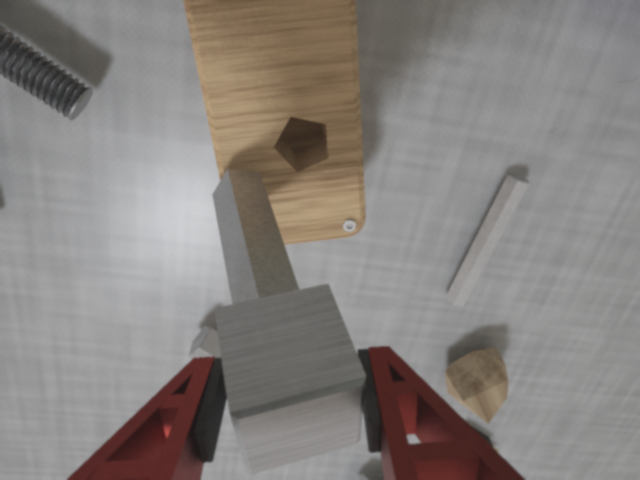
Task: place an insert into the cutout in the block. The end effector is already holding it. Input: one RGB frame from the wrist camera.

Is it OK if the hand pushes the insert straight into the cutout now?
Not yet. Swing the insert's rear end 13 degrees left and 12 degrees towards the camera, pivoting on its leading end. Roll it 2 degrees counterclockwise, as seen from its rear end. Move the insert 16.8 mm right and 13.8 mm towards the camera. Then push it straight in.
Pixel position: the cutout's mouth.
[303, 144]
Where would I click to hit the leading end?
[239, 188]
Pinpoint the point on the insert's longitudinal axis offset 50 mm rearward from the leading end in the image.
[275, 324]
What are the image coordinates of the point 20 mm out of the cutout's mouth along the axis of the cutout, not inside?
[306, 168]
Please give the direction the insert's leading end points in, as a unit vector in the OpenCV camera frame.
[-0.27, -0.63, 0.72]
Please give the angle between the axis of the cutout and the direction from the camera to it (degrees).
16 degrees
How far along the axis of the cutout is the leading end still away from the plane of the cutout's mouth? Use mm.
2.2 mm
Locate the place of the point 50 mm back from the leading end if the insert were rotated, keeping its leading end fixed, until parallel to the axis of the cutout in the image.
[217, 288]
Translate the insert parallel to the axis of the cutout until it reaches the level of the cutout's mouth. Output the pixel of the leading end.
[240, 185]
